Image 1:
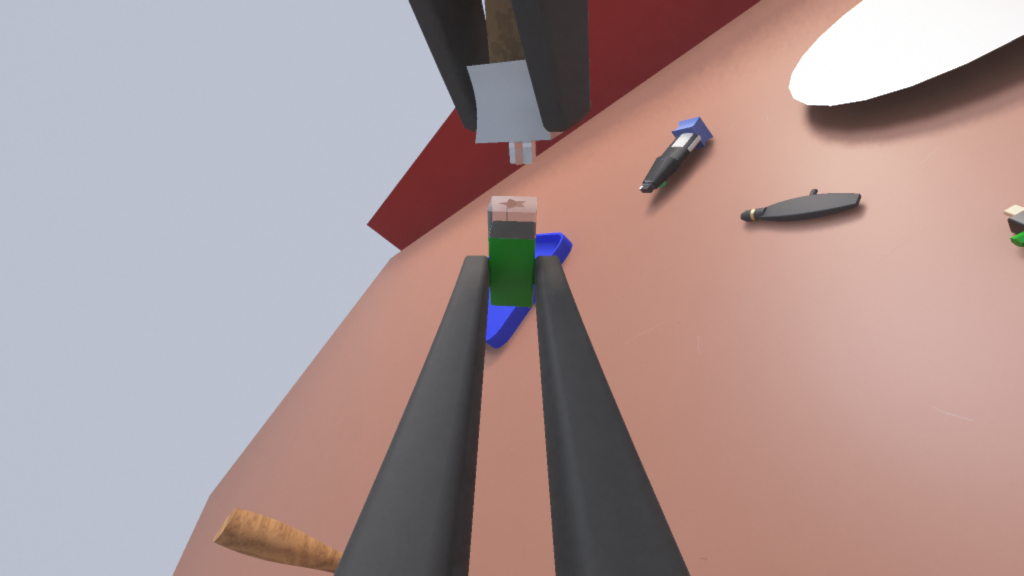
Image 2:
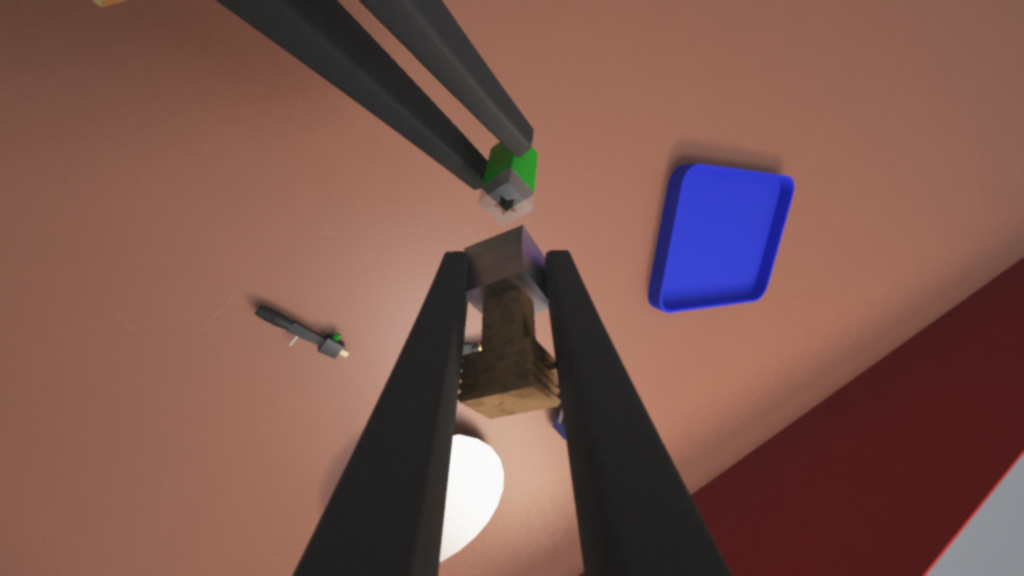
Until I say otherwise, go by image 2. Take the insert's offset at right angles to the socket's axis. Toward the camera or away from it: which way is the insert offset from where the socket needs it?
Away

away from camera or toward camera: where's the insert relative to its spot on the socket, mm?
away from camera, 4.9 mm

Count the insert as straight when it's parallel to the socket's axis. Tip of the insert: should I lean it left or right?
Right.

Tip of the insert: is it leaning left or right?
Left.

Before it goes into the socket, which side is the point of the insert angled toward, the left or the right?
It's angled toward the left.

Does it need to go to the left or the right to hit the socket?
left

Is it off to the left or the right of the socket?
right

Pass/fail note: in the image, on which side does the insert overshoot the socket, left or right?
Right

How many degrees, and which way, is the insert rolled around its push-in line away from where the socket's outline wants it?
12° clockwise.
